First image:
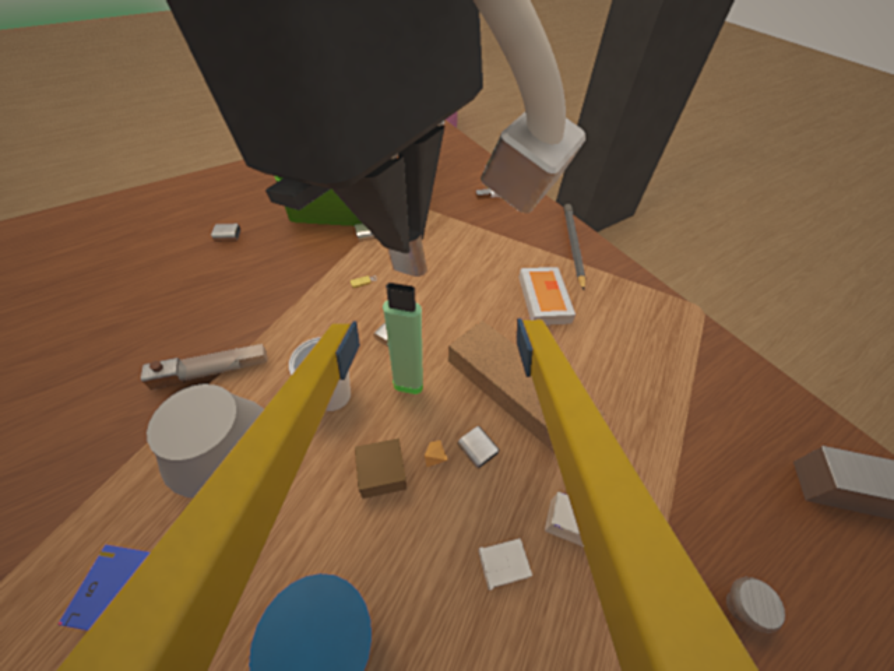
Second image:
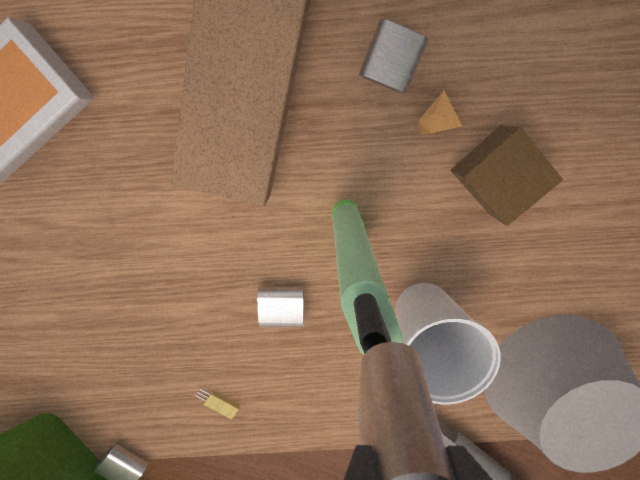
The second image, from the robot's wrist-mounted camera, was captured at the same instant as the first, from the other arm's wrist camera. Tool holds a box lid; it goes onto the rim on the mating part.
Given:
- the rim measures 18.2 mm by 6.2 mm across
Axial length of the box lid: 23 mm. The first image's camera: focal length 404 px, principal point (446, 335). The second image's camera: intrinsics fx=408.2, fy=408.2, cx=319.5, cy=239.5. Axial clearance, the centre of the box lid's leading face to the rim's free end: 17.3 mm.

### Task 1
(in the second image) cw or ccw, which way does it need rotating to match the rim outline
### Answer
ccw
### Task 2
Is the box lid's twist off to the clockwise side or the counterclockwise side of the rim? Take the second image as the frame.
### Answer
clockwise
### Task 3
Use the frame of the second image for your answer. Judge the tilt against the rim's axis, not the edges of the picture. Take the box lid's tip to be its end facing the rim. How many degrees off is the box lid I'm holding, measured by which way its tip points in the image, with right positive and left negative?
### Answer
2°
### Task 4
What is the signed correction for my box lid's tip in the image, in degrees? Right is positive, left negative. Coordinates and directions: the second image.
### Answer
-2°
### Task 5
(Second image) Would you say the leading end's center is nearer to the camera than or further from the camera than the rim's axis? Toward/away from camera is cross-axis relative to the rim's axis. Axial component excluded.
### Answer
Nearer
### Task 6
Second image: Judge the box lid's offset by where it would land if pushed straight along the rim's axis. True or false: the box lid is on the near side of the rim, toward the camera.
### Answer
True
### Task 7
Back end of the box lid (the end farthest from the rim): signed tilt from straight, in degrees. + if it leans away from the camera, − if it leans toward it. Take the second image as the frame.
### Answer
10°
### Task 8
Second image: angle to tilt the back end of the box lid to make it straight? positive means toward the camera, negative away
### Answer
+10°
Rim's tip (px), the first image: (400, 287)
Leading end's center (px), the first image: (409, 268)
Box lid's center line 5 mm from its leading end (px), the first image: (408, 261)
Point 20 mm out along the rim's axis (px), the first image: (398, 262)
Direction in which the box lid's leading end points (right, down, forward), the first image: [0.12, 0.68, 0.72]
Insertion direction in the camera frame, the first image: [-0.03, 0.61, 0.79]
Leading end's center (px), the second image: (387, 386)
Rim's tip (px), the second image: (381, 361)
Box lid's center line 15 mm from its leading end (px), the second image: (401, 464)
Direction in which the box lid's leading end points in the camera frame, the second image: [0.00, -0.48, 0.88]
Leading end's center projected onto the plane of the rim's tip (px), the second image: (375, 336)
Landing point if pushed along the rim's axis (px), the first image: (410, 290)
